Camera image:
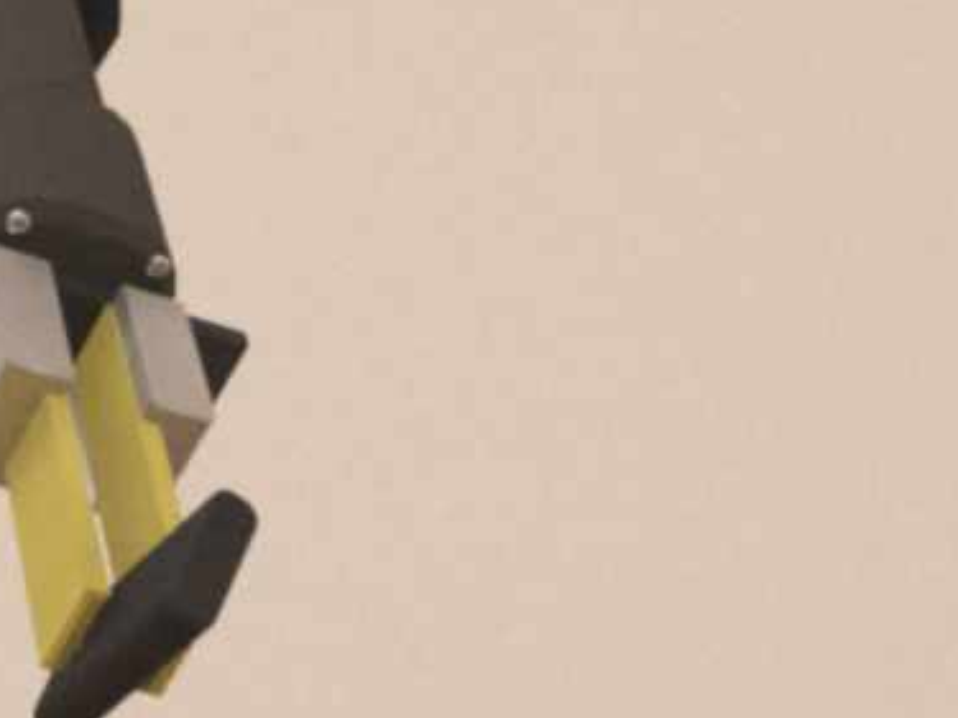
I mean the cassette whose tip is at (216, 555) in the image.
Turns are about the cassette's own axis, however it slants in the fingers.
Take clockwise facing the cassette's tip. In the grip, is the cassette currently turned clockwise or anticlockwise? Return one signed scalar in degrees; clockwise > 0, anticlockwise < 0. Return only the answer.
22.2
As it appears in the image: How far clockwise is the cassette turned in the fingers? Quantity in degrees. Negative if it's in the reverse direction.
22.2
